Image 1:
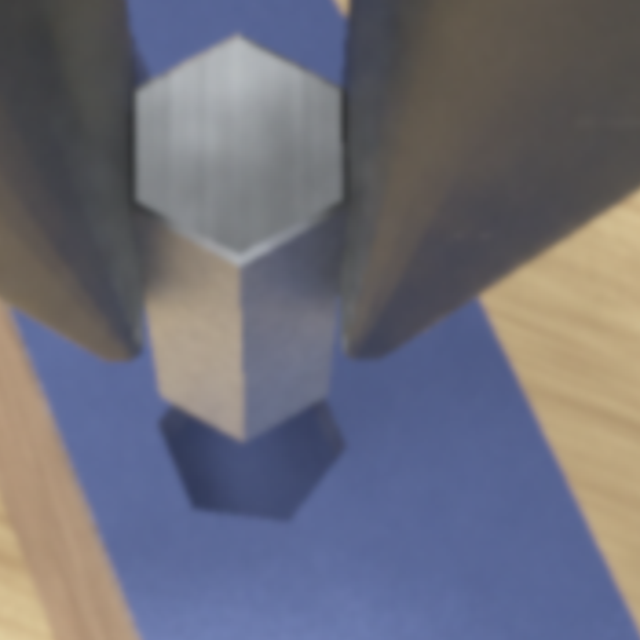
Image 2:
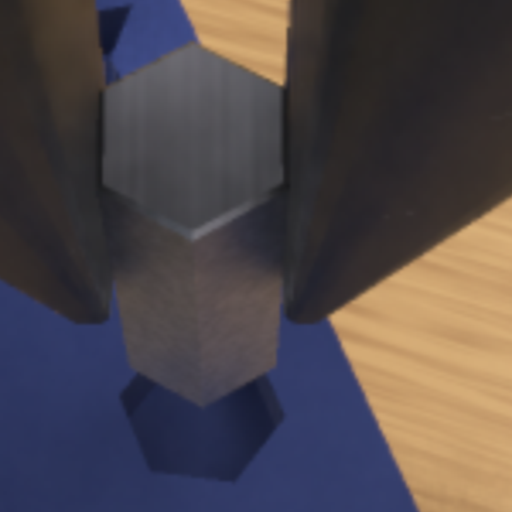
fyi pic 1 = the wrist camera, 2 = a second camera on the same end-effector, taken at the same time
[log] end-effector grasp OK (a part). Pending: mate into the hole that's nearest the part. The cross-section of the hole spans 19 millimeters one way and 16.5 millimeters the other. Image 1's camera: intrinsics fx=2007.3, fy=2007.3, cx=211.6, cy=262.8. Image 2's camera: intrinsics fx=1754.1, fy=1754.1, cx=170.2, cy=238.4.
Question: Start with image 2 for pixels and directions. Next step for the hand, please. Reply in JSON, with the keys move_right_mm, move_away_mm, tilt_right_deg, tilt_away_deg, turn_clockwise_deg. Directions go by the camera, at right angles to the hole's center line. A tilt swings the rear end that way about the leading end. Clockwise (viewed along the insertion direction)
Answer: {"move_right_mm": -0.5, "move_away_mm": 0.1, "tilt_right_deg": 0, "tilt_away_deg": 0, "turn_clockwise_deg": -22}
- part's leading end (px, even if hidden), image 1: (244, 351)
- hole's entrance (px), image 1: (251, 434)
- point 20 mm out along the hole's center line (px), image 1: (250, 377)
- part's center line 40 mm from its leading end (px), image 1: (239, 174)
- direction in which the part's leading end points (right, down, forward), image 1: [0.02, 0.34, 0.94]
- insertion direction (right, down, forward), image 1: [0.02, 0.34, 0.94]
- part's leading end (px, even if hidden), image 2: (202, 328)
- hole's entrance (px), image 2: (201, 406)
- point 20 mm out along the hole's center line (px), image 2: (198, 352)
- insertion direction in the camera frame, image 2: [0.03, 0.36, 0.93]
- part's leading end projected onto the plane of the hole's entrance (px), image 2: (206, 406)
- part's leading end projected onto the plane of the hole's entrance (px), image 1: (246, 434)
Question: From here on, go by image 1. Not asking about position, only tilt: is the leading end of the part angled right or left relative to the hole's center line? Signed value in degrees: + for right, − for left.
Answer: 0
